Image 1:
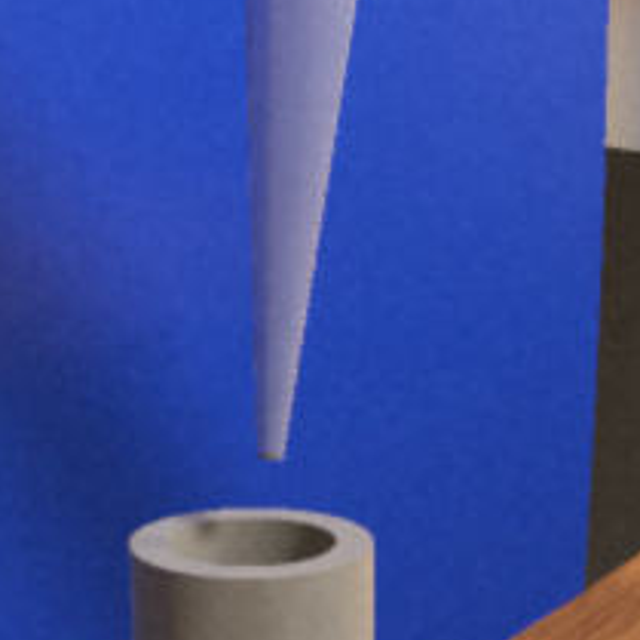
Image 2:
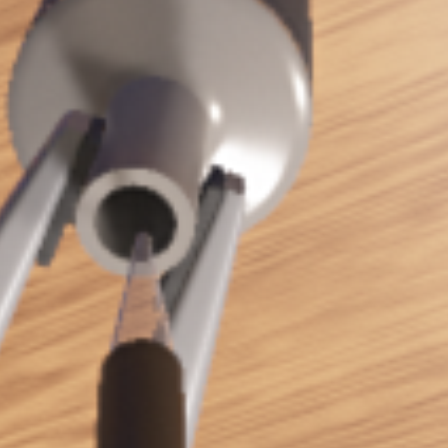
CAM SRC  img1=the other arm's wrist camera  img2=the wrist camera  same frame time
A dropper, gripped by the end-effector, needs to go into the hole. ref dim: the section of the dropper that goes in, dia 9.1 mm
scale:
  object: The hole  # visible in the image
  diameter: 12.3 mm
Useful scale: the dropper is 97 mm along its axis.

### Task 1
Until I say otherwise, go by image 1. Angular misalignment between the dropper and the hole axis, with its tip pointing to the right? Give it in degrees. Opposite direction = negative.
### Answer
-4
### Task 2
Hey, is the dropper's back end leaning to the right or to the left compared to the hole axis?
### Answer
right
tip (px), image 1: (269, 456)
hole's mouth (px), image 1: (251, 541)
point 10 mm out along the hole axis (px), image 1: (249, 406)
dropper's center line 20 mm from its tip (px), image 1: (288, 179)
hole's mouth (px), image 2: (135, 223)
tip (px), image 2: (142, 238)
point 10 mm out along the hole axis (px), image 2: (129, 251)
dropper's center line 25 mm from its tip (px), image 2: (142, 318)
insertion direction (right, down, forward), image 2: [0.08, -0.37, 0.93]
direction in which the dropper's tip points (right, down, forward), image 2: [0.00, -0.38, 0.93]
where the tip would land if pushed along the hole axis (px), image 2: (146, 221)
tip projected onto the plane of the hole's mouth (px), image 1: (271, 537)
